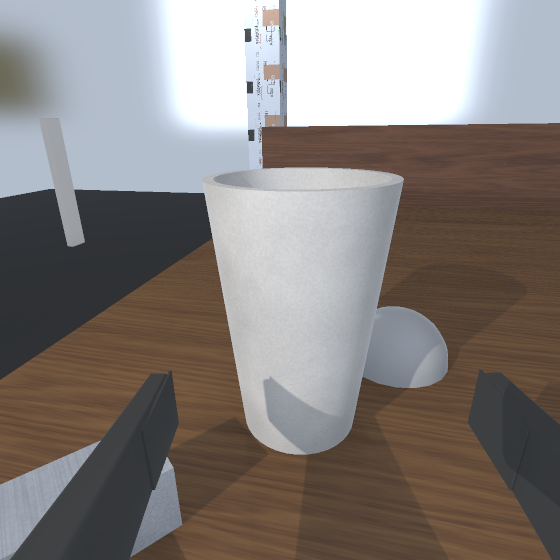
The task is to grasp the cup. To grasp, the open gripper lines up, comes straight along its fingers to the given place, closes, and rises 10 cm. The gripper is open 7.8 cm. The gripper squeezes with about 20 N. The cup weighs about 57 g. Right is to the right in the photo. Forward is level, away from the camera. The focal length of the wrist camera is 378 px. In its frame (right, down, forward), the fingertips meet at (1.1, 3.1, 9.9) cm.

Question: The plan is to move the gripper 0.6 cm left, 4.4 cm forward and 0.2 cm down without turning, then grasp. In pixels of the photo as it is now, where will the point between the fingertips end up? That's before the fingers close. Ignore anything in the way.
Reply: (295, 323)

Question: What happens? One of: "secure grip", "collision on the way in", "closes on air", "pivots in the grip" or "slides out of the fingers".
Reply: secure grip
